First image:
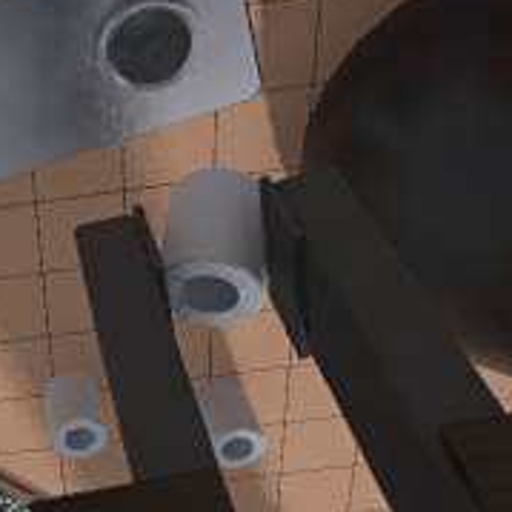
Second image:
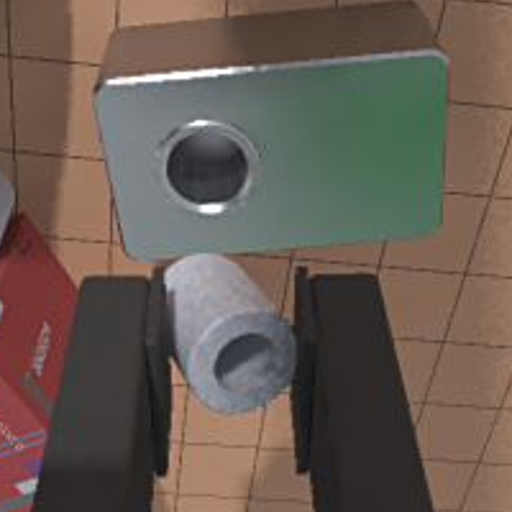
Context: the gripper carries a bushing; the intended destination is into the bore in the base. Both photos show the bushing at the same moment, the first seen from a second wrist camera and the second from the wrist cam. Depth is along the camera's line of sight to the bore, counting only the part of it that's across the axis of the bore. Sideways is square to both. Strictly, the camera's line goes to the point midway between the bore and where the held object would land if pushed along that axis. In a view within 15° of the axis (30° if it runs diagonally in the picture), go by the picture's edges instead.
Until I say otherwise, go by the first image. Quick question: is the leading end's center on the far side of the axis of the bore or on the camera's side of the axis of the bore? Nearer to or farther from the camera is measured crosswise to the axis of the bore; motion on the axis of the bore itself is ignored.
Far side
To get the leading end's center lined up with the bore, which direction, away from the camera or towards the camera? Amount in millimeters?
4.4 mm towards
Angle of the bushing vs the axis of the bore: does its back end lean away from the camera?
Yes
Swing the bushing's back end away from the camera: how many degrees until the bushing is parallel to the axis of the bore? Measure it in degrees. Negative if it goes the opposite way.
-5
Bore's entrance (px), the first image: [151, 49]
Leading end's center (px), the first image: [218, 203]
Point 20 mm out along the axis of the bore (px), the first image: [175, 98]
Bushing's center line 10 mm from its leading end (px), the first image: [213, 252]
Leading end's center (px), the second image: [200, 303]
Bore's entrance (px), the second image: [207, 172]
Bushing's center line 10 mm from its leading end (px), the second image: [224, 334]
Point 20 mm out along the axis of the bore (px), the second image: [205, 230]
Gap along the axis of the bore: 46.3 mm
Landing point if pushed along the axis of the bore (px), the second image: [205, 149]
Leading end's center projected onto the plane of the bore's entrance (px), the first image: [155, 71]
